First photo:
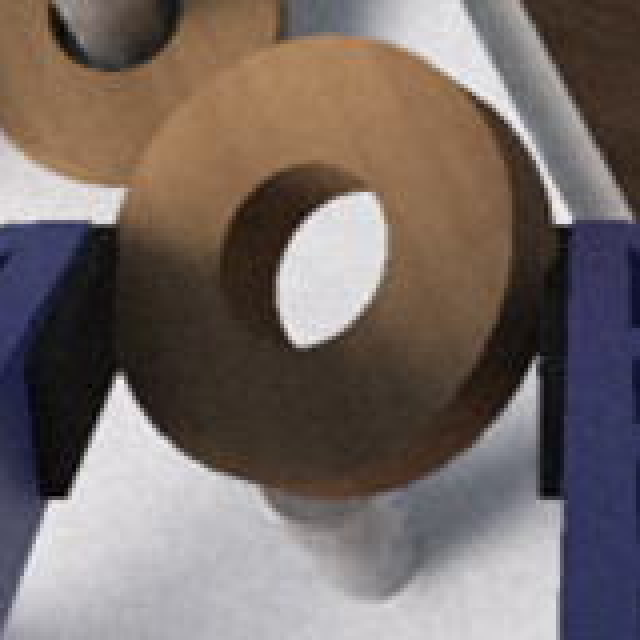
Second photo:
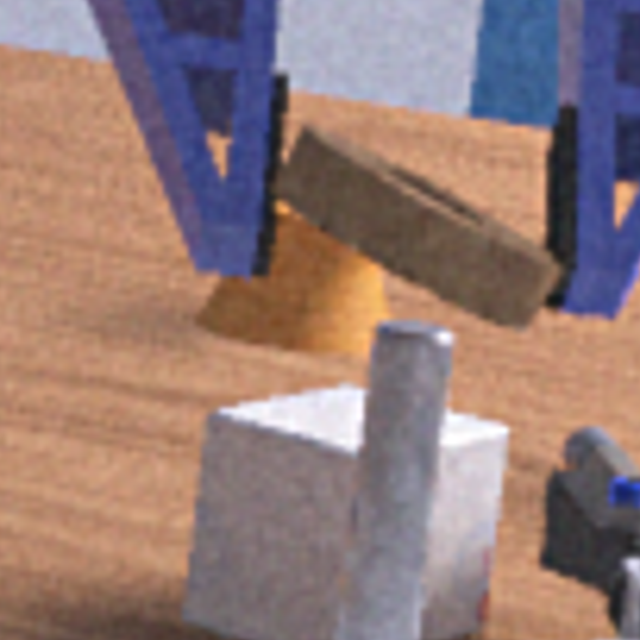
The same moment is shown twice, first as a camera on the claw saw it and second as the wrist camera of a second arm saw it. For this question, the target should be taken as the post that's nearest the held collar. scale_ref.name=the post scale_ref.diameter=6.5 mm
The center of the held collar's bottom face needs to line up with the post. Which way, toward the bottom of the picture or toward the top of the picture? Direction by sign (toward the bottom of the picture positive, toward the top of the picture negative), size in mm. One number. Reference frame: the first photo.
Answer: 8.7
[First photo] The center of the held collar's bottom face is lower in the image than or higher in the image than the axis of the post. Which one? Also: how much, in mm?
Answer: Higher, 8.7 mm
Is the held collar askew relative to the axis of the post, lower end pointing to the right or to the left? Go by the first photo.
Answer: Right
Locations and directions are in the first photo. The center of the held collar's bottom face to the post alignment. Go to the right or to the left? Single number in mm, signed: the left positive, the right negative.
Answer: 2.7
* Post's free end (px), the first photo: (312,471)
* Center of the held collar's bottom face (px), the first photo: (356,279)
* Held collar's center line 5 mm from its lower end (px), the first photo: (309,257)
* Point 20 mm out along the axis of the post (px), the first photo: (256,394)
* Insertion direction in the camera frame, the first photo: [0.00, 0.30, 0.95]
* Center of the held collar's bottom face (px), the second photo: (397,259)
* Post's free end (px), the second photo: (414,326)
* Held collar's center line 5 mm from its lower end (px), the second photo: (428,202)
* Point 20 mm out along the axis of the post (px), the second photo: (444,79)
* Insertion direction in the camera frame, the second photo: [-0.12, 0.99, 0.03]
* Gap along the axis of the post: 6.5 mm
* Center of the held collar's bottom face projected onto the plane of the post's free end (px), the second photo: (387,344)
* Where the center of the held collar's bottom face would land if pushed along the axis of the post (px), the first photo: (369,310)
